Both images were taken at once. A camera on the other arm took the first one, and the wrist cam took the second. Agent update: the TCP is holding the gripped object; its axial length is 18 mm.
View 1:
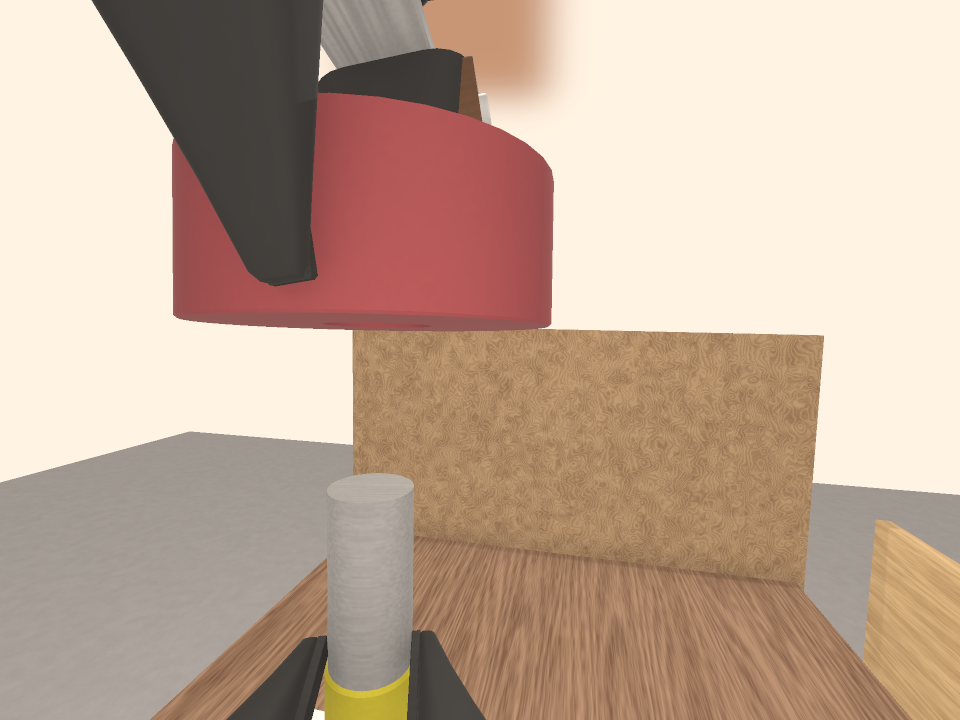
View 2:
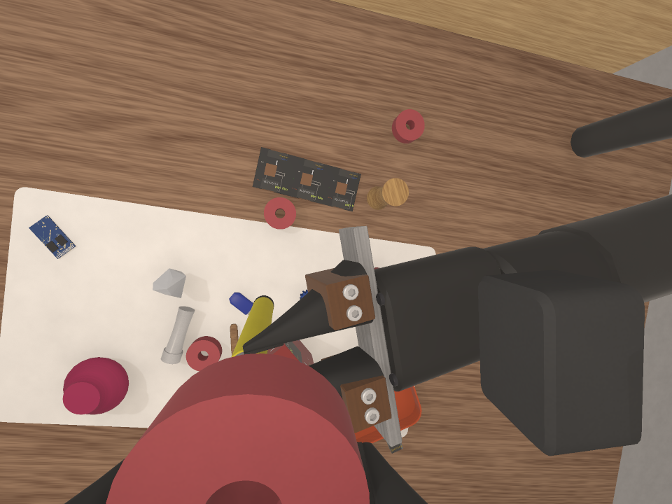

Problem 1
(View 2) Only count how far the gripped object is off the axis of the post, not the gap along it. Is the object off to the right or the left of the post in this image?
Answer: The right
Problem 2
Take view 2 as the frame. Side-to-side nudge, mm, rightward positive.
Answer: -7.3 mm
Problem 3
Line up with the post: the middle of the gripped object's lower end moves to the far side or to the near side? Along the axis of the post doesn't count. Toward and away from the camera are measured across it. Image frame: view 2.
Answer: Far side
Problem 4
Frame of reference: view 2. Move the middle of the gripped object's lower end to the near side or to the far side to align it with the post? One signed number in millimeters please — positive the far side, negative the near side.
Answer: 5.2
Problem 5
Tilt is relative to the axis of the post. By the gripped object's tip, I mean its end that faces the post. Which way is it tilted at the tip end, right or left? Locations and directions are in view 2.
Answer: right
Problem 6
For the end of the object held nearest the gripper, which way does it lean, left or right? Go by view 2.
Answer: left
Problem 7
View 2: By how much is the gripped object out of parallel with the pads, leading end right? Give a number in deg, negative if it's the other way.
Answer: -0.6
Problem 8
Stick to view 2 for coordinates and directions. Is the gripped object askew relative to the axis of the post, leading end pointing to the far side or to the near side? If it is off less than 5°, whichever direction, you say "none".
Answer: none
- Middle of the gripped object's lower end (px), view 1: (378, 325)
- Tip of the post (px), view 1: (371, 486)
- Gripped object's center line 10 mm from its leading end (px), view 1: (379, 249)
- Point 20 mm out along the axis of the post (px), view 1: (371, 358)
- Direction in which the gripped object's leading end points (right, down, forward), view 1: [-0.01, 1.00, 0.03]
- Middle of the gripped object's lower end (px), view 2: (256, 448)
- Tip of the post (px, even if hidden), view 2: (236, 407)
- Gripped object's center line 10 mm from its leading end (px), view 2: (249, 482)
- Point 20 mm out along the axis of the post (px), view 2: (223, 451)
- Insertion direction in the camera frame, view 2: [-0.16, -0.07, 0.98]
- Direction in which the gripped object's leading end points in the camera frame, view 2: [-0.11, -0.08, 0.99]
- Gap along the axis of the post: 25.2 mm
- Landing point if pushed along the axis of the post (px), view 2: (263, 393)
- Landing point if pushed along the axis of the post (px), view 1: (378, 509)
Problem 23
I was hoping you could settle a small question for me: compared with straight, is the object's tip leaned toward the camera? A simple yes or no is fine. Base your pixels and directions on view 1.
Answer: Yes
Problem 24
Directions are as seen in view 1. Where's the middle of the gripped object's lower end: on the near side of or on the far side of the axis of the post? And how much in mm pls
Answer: 8.9 mm to the near side
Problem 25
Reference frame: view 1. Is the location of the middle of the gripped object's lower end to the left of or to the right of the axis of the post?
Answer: Right
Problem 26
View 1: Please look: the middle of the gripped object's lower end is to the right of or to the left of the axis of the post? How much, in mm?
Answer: 1.0 mm right
